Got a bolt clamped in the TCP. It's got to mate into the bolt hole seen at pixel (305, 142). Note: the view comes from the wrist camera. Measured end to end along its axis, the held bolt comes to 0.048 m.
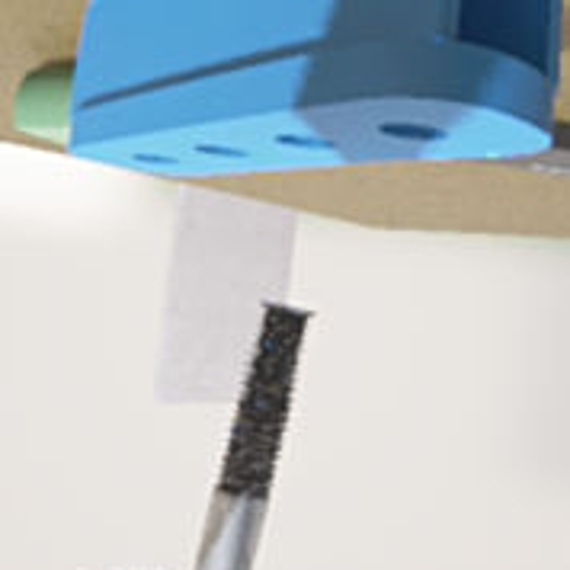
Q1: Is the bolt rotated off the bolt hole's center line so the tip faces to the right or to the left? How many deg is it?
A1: 7° right
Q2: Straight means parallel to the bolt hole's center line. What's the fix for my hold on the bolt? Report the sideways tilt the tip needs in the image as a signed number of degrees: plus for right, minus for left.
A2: -7°
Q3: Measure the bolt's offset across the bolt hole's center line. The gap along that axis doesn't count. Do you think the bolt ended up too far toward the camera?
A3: Yes
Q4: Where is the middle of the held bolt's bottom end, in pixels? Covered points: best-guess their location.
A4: (288, 305)
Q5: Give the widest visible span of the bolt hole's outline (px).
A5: 63
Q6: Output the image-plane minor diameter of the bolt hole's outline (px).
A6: 12
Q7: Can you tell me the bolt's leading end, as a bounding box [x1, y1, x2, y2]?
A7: [259, 298, 317, 312]
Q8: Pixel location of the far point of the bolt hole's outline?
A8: (304, 147)
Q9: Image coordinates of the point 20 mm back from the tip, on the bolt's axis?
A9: (251, 455)
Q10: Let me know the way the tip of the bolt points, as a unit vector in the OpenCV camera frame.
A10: [0.24, -0.97, 0.00]
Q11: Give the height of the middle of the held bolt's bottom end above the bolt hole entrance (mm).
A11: 23.8
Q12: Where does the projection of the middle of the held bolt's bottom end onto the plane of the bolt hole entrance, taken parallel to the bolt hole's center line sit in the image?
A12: (310, 125)
